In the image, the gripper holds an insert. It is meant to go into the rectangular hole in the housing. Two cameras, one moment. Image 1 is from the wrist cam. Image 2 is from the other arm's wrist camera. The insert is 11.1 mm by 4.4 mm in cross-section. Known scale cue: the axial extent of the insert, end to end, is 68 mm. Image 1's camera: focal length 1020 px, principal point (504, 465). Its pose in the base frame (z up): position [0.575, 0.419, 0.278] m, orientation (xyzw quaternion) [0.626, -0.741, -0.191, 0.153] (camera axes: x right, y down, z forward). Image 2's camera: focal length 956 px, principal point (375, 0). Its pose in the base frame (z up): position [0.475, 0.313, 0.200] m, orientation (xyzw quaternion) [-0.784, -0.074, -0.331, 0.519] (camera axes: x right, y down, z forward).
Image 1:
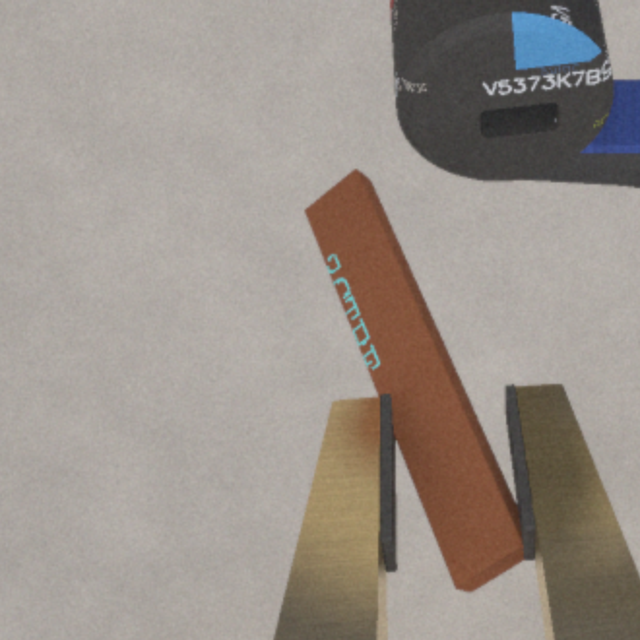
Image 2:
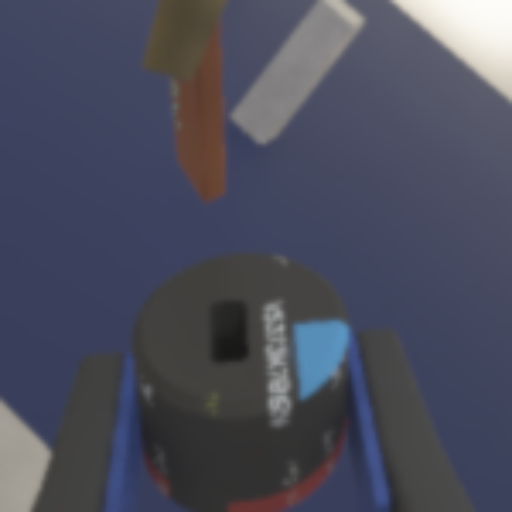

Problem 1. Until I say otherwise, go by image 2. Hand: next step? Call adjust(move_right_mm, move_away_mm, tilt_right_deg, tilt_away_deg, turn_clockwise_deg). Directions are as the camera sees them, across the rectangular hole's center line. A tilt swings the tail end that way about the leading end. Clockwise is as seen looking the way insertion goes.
adjust(3.1, -29.9, 0, 17, 27)
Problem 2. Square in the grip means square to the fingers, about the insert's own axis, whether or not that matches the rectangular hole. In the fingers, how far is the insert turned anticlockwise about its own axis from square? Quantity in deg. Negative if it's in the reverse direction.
31
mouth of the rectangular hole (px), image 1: (519, 120)
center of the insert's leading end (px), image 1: (337, 196)
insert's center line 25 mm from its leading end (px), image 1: (388, 315)
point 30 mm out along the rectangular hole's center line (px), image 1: (539, 275)
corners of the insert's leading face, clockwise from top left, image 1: (303, 211), (356, 167), (372, 181), (320, 223)
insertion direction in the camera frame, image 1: [-0.09, -0.89, 0.45]
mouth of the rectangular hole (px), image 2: (228, 330)
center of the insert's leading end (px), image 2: (201, 176)
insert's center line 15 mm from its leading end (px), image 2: (198, 122)
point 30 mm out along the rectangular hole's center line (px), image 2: (221, 174)
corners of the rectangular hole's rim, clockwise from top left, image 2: (209, 302), (246, 299), (249, 360), (209, 364)
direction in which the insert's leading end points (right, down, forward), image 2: [-0.09, 0.72, 0.69]
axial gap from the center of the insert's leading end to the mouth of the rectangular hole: 7 mm
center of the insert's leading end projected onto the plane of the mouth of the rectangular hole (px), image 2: (203, 208)
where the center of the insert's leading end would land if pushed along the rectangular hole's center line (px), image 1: (337, 161)
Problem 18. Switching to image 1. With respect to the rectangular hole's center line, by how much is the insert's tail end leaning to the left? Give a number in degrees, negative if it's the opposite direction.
-17
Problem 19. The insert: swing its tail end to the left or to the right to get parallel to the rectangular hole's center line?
left
